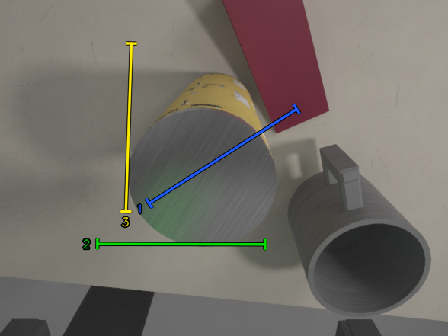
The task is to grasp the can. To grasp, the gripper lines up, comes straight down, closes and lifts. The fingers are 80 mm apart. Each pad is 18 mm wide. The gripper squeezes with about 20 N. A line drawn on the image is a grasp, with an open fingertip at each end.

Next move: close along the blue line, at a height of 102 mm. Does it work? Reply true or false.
true
